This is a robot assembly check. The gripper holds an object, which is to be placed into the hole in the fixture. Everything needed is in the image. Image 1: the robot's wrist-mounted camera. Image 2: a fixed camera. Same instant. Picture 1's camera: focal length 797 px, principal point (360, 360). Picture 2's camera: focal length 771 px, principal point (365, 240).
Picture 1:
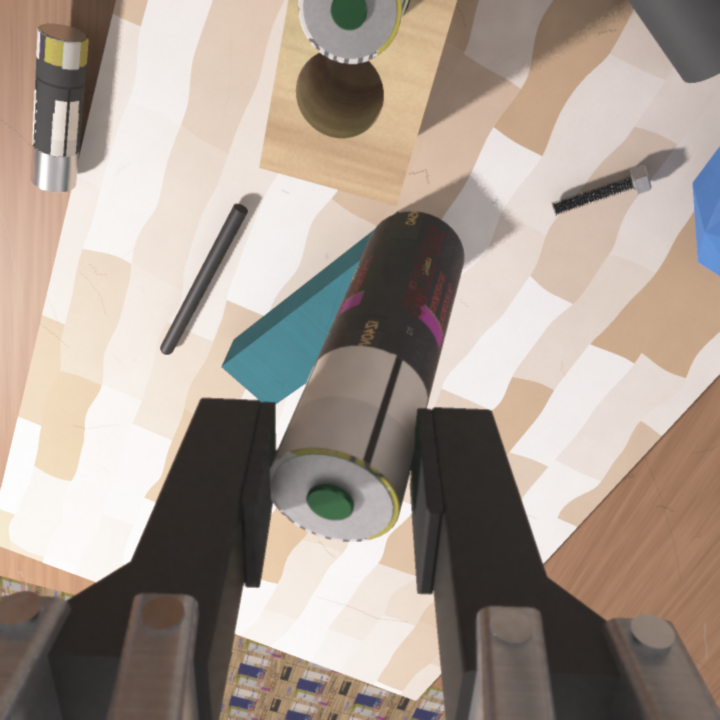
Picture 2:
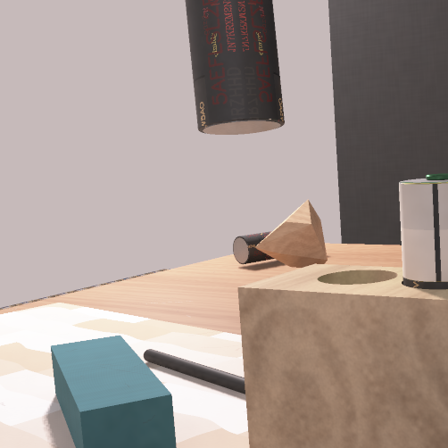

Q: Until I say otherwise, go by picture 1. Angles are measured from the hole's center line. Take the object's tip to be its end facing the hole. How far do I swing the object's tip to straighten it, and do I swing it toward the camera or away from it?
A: 6°, away from the camera
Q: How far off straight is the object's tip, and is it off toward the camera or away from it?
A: 6°, toward the camera
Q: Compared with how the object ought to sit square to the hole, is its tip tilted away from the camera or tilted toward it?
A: Toward it
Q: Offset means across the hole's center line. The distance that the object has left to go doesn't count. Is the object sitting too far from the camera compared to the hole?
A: Yes
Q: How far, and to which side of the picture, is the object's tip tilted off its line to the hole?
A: 5° to the right
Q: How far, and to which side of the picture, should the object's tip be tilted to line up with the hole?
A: 5° to the left
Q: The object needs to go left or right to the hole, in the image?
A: Left
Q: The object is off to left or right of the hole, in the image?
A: Right
